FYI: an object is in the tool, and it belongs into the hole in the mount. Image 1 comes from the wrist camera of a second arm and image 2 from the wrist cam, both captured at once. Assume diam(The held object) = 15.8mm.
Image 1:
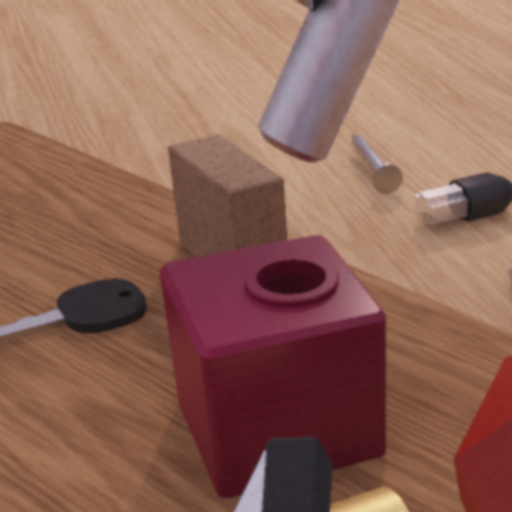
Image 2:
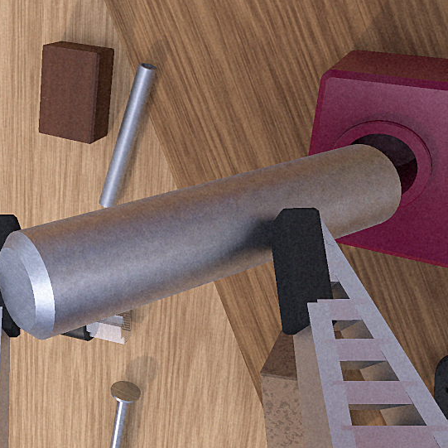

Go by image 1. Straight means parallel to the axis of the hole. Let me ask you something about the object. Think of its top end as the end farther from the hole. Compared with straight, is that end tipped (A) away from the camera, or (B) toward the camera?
A

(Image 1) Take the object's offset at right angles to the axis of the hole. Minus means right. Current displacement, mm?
-1.0 mm

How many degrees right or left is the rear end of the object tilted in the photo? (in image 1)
27° right.

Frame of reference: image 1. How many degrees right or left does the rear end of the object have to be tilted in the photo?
27° left.

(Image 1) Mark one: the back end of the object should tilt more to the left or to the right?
left

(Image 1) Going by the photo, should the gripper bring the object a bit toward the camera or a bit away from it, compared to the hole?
A bit away from the camera, 6.6 mm.
